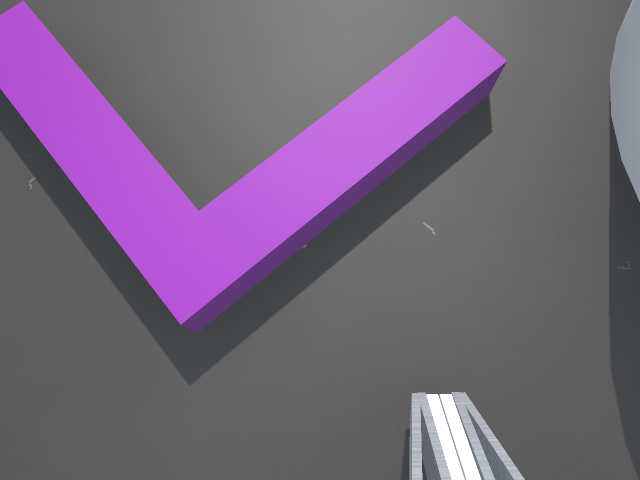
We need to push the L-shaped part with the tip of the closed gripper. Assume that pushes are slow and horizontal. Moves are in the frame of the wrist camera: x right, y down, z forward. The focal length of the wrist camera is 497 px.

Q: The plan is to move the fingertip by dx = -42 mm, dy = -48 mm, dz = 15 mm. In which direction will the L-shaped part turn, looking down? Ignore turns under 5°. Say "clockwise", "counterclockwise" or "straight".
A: straight
